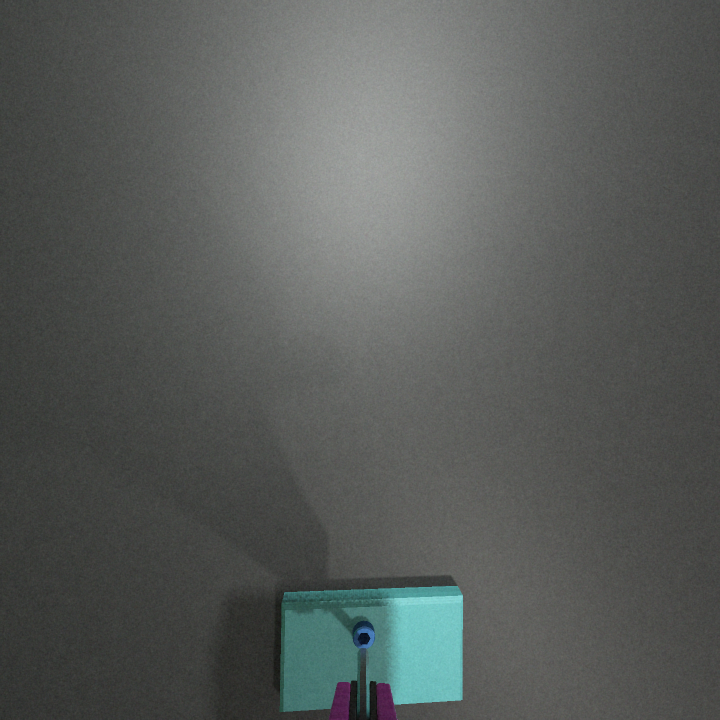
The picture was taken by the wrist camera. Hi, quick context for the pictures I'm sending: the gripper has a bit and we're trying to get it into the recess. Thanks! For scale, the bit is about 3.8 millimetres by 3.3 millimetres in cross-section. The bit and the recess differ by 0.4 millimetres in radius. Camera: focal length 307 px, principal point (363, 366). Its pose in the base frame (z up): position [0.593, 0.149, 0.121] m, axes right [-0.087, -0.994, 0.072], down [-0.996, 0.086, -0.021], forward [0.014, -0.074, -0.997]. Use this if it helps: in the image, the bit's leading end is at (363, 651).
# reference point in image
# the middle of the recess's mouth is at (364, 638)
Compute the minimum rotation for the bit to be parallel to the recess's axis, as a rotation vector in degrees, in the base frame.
[5, 3, 0]

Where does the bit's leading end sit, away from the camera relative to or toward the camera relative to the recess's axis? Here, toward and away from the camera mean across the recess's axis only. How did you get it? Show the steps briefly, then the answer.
Tip at (363, 651), recess at (364, 638)
Gap along the axis ≈ 2.0 mm
Pushed straight in, it lands at (362, 646)
Its miss has a component of 7.6 px away from the camera
Scale that way ≈ 2.84 px/mm
Offset = 7.6 / 2.84 = 2.7 mm
=> Away

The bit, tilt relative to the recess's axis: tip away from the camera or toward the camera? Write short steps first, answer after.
If it were straight, the bit would be seen about 42° from end-on
It's seen about 45° from end-on
Its rear end leans 45 - 42 = 3° away from the camera, so its tip points toward the camera
=> Toward

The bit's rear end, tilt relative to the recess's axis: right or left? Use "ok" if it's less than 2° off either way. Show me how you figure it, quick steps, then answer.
Tip at (363, 651)
10 mm back along its center line: (363, 682)
If it were straight, that would be at (365, 680)
The difference has a component of 2.5 px left
At about 3.17 px/mm, that's 2.5 / 3.17 = 0.8 mm
Its rear end leans asin(0.8 / 10) = 5° that way, so its tip points right
=> Left

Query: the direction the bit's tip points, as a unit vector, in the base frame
[0.05, -0.08, -1.00]

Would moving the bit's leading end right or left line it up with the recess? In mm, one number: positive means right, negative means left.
0.7

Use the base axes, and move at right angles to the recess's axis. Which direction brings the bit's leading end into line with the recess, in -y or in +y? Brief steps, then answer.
Move right ≈ 0.7 mm, along [0.00, -1.00, 0.00]
Move away from the camera ≈ -2.7 mm, along [-1.00, 0.00, 0.00]
y: 0.7 × -1.0 + -2.7 × 0.0 = -0.7 mm
=> -y

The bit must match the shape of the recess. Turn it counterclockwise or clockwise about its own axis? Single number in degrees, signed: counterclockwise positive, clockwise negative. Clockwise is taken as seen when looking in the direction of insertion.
0

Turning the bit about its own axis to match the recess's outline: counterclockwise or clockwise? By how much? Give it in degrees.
0°

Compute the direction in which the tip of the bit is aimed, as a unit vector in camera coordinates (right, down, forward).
[0.00, -0.03, 1.00]
